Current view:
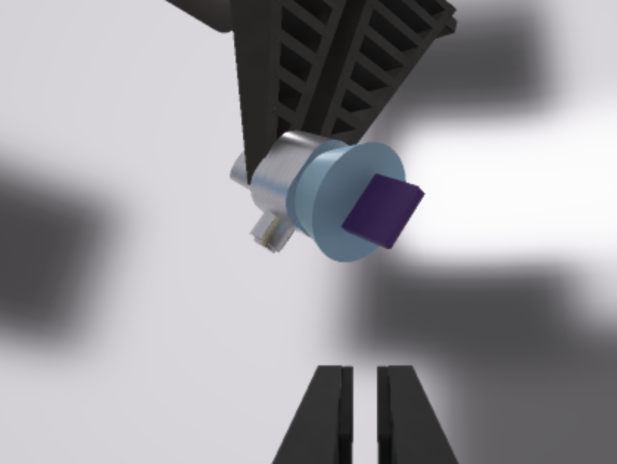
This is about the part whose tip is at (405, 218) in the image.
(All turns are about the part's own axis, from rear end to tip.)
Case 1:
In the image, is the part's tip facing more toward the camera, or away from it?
Toward

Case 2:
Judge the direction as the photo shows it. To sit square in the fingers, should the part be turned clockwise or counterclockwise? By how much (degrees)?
Counterclockwise, 10.6°

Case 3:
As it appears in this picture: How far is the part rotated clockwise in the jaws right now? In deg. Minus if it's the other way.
10.6

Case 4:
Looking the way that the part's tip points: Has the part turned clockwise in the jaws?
No
